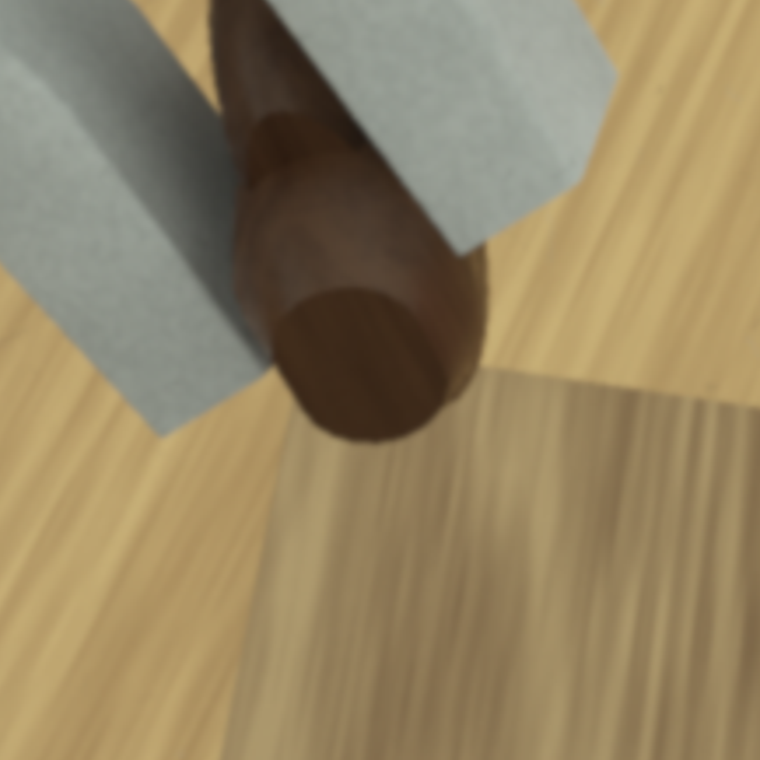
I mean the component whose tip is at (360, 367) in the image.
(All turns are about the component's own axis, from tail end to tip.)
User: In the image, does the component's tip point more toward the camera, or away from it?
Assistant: toward
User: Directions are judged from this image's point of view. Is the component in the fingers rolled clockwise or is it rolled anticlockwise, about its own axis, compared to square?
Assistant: clockwise
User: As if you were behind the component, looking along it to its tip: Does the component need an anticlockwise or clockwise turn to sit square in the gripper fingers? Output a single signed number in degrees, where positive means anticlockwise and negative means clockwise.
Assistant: -15
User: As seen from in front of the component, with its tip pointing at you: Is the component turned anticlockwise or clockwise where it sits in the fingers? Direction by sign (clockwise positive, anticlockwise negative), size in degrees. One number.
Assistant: 15
